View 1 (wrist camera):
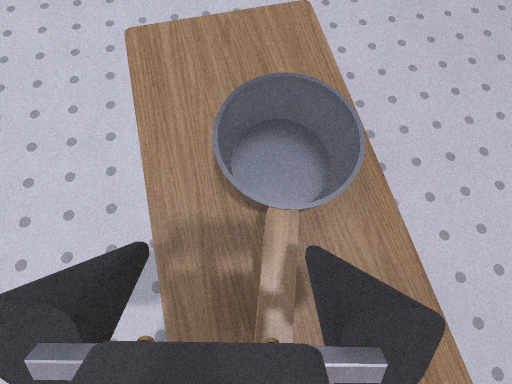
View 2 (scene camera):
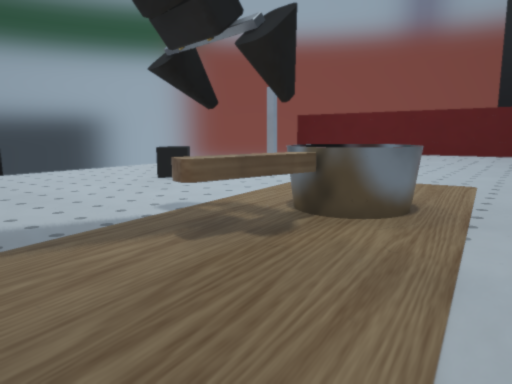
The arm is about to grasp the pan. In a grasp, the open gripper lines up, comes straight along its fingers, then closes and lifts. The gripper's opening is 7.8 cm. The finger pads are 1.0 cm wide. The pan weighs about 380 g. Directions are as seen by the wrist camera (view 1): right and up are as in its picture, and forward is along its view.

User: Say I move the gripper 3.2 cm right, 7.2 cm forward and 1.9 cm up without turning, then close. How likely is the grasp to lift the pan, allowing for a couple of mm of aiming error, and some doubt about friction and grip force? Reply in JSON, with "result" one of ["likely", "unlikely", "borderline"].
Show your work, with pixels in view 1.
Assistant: Open fingertips: (229, 204) and (327, 206)
Their height above the table: 2.4 cm
Way in: clear.
The fingers overlap it by 3.7 cm from their tips.
Width at the pads: 3.5 cm
Once gripped, the pads press on it head-on.
Weight: about 380 g
Center of mass: (282, 163)
The pads can hold that.
Answer: {"result": "likely"}

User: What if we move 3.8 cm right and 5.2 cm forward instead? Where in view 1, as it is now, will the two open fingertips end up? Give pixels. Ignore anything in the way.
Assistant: (235, 232) and (345, 235)

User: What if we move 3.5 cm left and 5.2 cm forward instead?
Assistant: (130, 232) and (241, 235)

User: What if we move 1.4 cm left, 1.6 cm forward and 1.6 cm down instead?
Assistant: (136, 272) and (275, 275)
